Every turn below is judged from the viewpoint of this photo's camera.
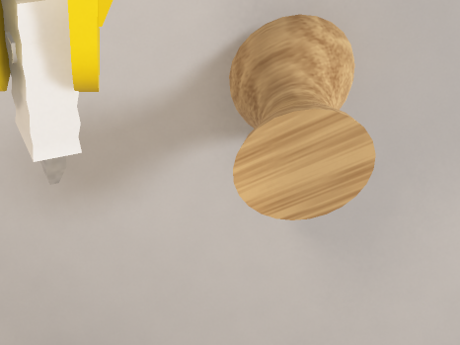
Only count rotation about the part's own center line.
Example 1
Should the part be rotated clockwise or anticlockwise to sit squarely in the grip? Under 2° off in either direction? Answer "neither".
Clockwise
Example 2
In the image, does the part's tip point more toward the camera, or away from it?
Away
